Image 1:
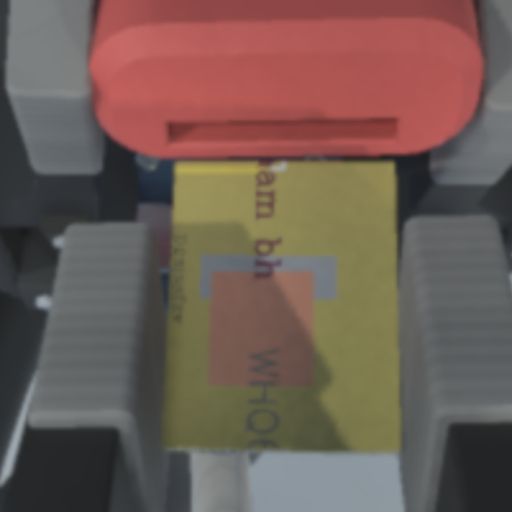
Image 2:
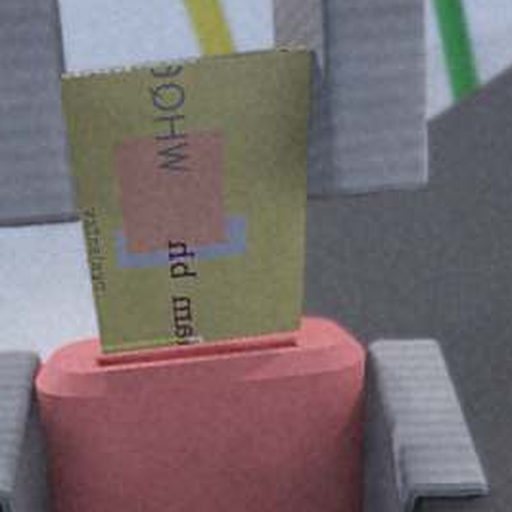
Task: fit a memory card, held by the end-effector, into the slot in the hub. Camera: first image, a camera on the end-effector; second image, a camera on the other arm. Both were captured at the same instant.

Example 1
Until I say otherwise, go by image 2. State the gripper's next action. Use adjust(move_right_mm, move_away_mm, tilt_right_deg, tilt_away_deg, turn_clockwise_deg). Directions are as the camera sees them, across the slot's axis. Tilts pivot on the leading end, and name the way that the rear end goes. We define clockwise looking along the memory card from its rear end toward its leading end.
adjust(-0.5, 2.5, 0, 17, 0)

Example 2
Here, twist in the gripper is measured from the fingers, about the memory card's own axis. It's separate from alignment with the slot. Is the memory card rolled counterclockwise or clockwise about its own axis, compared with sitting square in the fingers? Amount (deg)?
0°
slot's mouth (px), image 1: (282, 133)
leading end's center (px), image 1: (284, 165)
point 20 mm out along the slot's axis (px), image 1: (283, 276)
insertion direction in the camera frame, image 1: [0.02, -0.81, 0.59]
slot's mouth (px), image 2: (197, 352)
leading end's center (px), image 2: (200, 338)
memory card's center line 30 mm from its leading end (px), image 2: (185, 82)
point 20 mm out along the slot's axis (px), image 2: (185, 187)
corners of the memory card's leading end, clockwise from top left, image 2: (101, 346), (297, 322), (301, 331), (102, 356)
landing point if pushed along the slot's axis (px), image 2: (202, 358)
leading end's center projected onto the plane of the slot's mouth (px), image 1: (284, 149)
